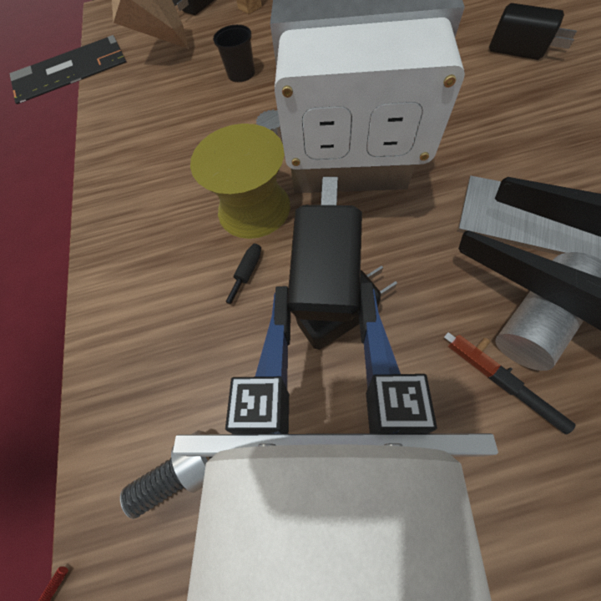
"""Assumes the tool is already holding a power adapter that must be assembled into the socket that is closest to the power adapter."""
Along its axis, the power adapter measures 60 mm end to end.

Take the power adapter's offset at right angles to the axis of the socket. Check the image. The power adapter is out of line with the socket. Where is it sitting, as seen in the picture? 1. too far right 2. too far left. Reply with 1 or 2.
1
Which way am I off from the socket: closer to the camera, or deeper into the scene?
Deeper into the scene.
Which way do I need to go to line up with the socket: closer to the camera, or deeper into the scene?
Closer to the camera.
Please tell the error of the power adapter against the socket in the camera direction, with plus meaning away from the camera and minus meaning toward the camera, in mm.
+2.1 mm
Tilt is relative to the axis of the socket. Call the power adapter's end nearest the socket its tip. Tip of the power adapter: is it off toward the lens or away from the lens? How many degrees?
Toward the lens, 10°
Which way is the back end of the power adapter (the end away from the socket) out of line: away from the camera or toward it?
Away from the camera
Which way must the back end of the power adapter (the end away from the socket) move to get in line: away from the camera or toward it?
Toward it
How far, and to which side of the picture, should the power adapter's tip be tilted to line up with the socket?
3° to the left
